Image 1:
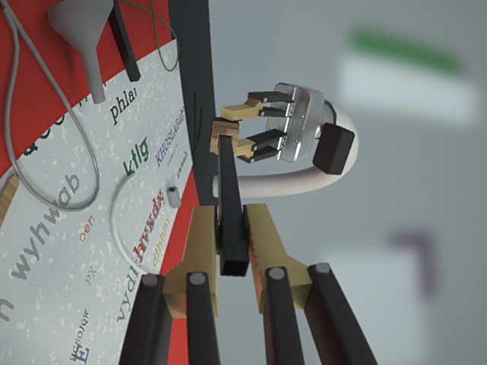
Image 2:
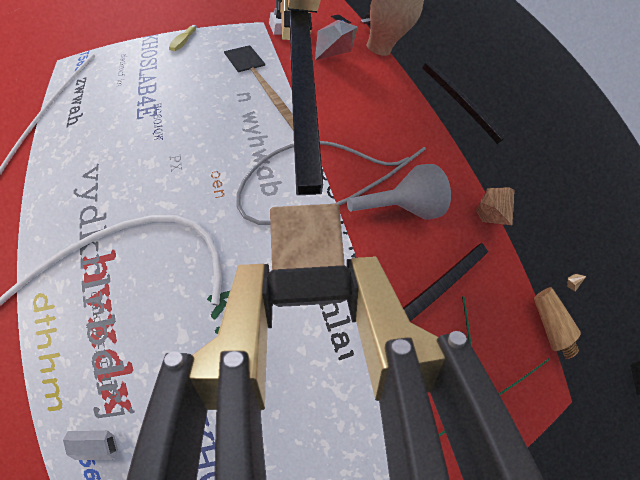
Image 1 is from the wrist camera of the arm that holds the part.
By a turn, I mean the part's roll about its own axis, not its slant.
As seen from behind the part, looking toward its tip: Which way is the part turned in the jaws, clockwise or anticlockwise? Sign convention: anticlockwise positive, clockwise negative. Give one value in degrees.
-10
